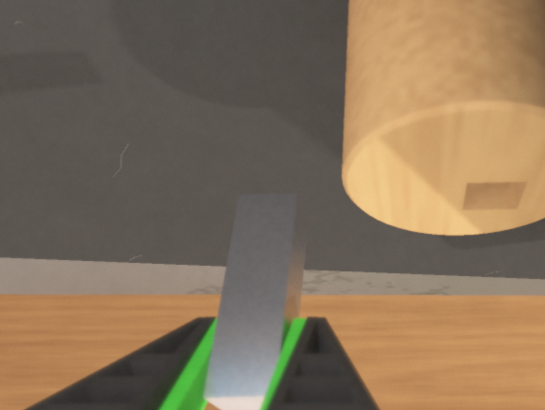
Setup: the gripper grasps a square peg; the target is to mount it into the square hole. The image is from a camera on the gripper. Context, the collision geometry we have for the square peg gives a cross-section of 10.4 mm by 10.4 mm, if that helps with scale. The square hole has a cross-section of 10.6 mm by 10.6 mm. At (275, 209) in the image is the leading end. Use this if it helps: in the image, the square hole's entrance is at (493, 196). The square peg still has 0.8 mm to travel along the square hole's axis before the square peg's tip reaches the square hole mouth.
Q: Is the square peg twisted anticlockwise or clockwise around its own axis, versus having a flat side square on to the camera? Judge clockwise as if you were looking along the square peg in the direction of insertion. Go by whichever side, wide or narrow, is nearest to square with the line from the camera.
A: Anticlockwise
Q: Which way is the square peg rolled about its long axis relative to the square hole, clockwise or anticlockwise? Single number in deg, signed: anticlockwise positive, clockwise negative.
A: 0
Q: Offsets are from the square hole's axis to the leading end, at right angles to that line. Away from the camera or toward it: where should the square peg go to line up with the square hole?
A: Toward it
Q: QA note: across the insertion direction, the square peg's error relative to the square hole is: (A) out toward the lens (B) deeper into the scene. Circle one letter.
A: B
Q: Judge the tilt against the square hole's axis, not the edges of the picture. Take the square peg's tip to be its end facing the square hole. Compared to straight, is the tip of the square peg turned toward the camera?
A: No
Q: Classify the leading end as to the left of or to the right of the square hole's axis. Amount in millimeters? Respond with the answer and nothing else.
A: Left, 40.3 mm
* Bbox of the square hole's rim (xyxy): [462, 181, 527, 210]
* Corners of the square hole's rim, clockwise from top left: (466, 182), (527, 181), (516, 208), (462, 210)
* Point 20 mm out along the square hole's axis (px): (502, 301)
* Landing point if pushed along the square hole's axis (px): (275, 206)
